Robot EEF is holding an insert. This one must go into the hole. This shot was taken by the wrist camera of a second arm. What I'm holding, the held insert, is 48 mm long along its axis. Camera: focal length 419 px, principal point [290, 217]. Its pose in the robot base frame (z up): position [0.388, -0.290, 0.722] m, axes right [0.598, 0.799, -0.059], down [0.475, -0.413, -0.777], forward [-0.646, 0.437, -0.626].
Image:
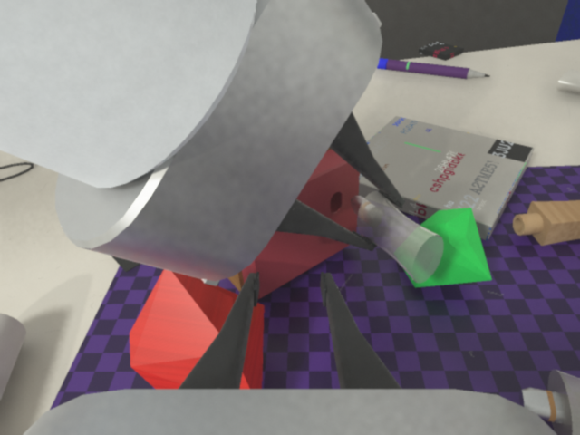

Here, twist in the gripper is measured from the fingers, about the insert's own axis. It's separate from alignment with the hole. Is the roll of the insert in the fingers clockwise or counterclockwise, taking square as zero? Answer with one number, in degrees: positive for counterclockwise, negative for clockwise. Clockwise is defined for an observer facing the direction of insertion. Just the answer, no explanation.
-29
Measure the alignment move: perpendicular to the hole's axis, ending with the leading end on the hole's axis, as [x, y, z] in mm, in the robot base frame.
[0.0, -5.4, -2.2]
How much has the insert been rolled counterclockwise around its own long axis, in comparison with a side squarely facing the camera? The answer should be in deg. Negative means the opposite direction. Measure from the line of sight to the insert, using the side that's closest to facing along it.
-27
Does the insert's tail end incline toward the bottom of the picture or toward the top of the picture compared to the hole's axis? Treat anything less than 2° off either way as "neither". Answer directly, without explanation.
down
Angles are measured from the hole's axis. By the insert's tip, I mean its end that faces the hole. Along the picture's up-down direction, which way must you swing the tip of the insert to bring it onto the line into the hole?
Downward
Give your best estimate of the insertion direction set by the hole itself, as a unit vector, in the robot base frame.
[-1.00, 0.00, 0.00]
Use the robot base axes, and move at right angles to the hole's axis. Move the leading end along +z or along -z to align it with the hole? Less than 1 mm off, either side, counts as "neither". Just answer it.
-z
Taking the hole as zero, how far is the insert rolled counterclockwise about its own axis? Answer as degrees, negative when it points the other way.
13
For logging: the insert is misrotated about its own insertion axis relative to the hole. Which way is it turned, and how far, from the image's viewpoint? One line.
counterclockwise 13 degrees
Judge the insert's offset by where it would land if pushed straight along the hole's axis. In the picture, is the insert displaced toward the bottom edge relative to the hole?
No
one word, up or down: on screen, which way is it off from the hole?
up
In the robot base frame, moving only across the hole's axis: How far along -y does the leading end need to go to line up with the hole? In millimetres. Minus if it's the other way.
5
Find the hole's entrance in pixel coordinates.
[336, 202]
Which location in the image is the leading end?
[354, 201]
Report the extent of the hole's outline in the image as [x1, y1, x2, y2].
[330, 192, 341, 213]
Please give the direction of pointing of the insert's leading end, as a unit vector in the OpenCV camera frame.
[-0.55, -0.54, 0.64]
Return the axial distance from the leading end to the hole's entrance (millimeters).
7 mm
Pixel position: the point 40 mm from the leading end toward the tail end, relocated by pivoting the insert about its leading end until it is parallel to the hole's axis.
[418, 243]
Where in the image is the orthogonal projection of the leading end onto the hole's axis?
[346, 209]
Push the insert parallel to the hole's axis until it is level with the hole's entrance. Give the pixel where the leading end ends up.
[344, 195]
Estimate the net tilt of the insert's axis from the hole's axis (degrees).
5°
